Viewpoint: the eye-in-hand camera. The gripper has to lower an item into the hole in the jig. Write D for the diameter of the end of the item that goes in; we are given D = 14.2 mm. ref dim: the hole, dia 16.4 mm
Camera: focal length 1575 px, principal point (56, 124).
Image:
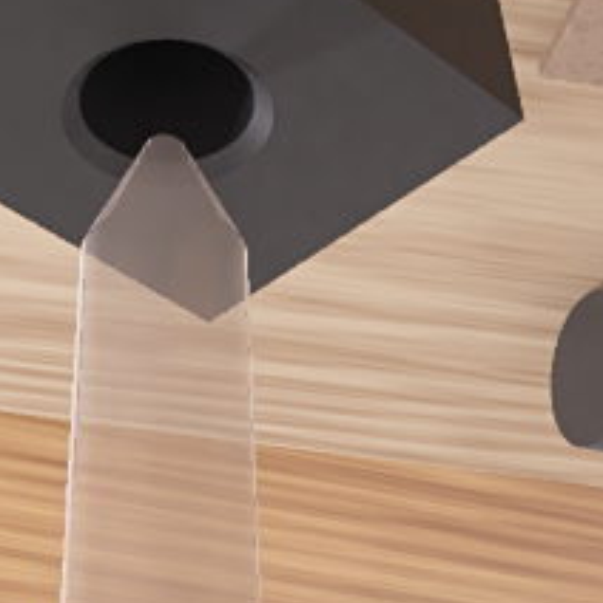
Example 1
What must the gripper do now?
It's lined up and straight, so push it straight in.
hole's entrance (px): (166, 116)
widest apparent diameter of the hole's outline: 177 px
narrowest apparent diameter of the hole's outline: 123 px
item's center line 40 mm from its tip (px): (161, 546)
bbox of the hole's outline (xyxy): [78, 51, 254, 175]
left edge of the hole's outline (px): (78, 115)
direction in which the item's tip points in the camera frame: [0.05, -0.72, 0.69]
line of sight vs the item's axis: 46.7 deg
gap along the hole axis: 4.1 mm
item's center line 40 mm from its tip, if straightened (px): (160, 545)
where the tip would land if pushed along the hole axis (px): (164, 115)
